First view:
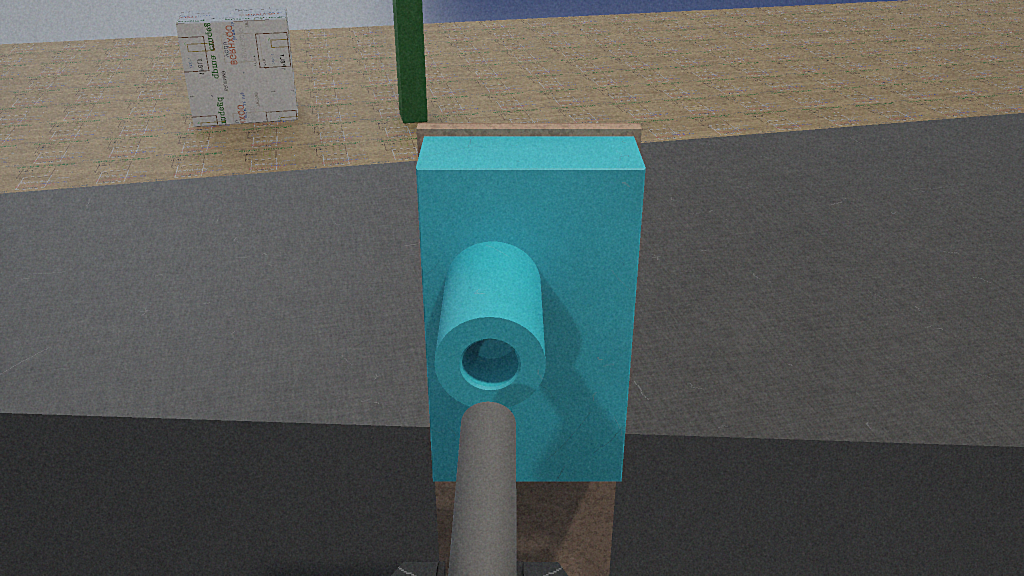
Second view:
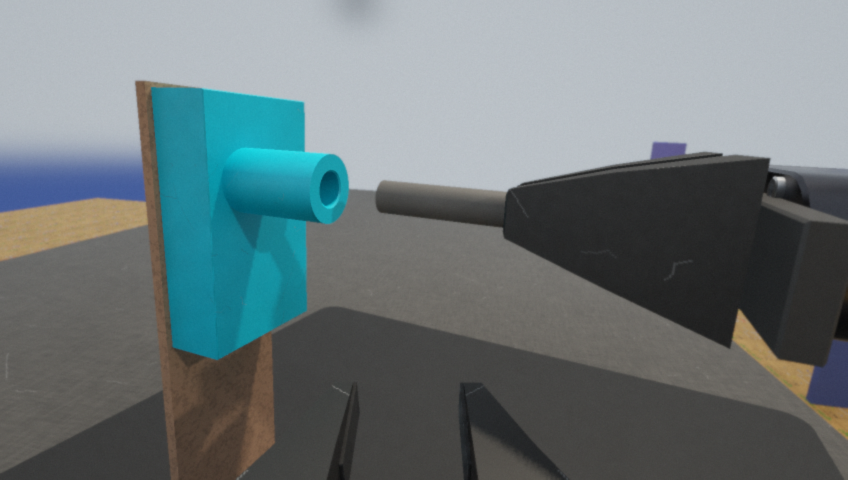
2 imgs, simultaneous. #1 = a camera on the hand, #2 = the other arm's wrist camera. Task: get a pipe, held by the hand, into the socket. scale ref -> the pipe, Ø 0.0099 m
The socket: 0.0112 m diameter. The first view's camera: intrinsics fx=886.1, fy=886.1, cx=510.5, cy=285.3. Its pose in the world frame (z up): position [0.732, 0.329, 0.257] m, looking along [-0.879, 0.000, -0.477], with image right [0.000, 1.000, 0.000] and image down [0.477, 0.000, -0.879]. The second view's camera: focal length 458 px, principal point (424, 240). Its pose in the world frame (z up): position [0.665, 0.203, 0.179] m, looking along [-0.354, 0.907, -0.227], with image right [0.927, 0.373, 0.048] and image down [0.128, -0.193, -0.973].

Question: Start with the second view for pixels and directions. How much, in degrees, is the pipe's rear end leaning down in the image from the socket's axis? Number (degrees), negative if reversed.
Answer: 0

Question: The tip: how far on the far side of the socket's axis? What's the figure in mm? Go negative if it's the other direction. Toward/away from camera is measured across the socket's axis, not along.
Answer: 0.2
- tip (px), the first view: (488, 424)
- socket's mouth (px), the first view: (490, 364)
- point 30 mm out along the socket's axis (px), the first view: (486, 464)
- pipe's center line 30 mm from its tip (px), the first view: (483, 547)
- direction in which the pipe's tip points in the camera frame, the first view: [0.00, -0.48, 0.88]
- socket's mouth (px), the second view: (330, 189)
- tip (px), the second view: (383, 196)
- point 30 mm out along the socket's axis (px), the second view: (419, 198)
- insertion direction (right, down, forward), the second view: [-0.93, -0.13, 0.35]
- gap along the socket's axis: 18.3 mm
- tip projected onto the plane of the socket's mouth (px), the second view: (330, 191)
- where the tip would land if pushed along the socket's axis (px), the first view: (490, 367)
